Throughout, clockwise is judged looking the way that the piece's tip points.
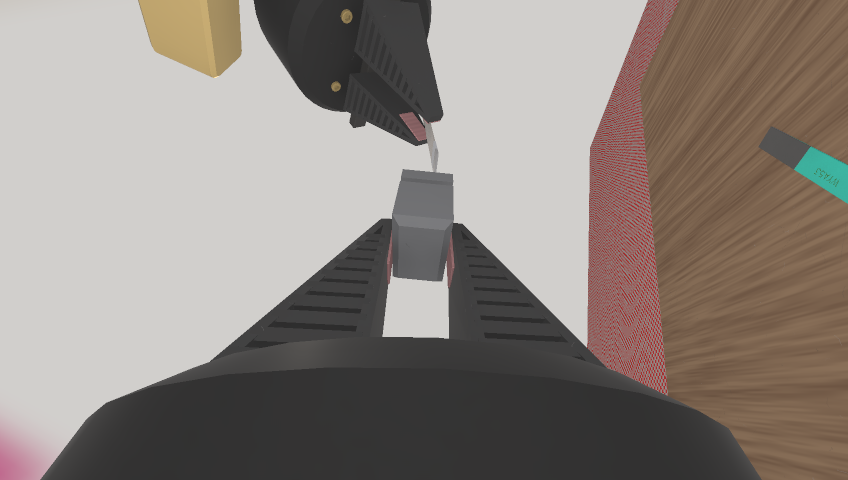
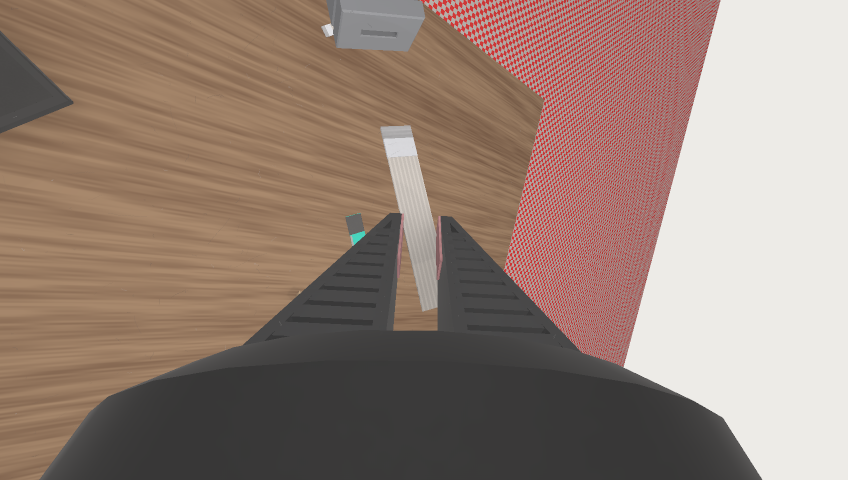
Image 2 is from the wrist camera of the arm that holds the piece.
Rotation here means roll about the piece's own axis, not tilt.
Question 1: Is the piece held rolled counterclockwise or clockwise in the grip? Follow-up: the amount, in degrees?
17° clockwise

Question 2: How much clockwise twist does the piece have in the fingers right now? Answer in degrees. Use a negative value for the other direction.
17
